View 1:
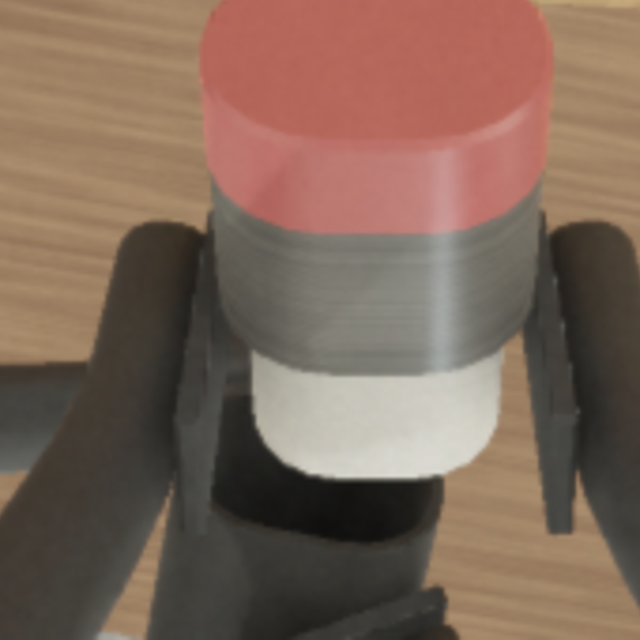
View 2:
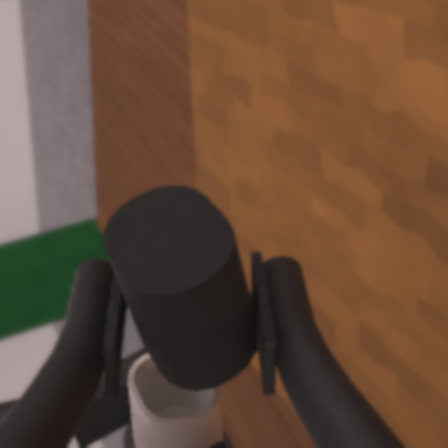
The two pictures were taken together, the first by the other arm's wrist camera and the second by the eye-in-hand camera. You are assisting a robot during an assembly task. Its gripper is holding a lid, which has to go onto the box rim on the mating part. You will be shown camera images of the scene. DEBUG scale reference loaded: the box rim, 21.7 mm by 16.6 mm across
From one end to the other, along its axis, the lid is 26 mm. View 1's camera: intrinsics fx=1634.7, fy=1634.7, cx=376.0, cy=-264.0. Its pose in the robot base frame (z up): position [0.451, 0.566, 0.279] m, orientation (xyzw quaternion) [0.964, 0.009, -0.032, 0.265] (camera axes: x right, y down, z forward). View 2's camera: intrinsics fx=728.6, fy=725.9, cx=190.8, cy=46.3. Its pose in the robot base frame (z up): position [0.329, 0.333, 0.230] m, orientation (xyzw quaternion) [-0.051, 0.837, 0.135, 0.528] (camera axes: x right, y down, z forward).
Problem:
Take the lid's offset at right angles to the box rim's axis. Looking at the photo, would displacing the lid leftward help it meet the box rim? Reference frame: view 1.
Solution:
No
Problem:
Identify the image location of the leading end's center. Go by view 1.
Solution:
(313, 464)
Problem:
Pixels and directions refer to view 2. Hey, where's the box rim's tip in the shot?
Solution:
(173, 383)
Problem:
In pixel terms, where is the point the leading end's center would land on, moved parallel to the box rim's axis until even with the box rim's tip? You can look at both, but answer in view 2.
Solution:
(202, 396)
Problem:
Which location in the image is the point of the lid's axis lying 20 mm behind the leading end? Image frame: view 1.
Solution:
(278, 629)
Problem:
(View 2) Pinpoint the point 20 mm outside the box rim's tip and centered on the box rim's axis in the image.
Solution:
(166, 299)
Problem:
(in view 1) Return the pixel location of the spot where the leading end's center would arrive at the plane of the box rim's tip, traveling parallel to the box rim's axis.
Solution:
(309, 356)
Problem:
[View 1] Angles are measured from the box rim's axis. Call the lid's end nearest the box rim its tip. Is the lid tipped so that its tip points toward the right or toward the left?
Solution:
Its tip points toward the right.
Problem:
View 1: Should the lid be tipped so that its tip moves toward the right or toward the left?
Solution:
Its tip should move toward the left.
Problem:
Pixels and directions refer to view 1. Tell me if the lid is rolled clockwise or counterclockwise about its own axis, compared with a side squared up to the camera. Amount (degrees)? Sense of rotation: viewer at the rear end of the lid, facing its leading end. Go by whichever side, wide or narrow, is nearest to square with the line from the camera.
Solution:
clockwise, 2.3 deg
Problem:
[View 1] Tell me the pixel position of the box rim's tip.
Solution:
(376, 393)
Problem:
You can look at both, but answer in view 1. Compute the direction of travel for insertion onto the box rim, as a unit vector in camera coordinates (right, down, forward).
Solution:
[0.00, -0.86, -0.51]
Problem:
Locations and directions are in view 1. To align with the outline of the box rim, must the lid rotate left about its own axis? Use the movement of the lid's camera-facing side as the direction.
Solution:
no
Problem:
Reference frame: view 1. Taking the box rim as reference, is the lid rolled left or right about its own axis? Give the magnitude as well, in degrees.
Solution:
left, 5.2 deg
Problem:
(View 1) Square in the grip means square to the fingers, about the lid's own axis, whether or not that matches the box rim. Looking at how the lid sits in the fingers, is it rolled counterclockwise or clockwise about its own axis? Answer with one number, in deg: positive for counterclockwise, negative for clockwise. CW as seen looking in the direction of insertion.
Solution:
28.8
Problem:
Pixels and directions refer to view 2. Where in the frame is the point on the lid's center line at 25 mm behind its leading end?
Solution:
(168, 241)
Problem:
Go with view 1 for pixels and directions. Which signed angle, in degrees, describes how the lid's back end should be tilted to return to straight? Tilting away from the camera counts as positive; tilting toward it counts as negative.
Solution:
+14.1°
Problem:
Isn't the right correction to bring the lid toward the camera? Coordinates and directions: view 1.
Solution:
Yes
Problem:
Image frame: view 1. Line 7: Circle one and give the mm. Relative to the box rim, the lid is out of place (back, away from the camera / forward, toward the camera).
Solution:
Back, away from the camera, 4 mm
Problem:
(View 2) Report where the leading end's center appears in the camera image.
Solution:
(198, 330)
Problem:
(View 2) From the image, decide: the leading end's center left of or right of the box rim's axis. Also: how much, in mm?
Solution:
right, 6 mm
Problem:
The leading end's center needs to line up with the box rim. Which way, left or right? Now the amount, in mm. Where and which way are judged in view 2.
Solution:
left, 6 mm
